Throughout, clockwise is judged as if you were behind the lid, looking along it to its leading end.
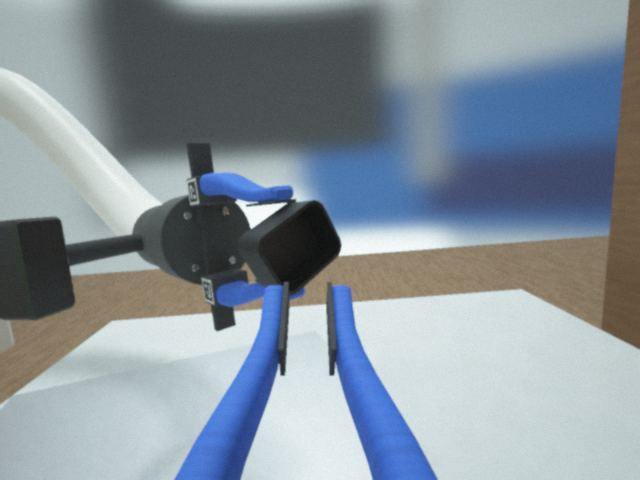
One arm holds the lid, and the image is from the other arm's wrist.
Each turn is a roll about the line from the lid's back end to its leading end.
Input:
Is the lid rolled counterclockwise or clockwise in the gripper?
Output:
Clockwise
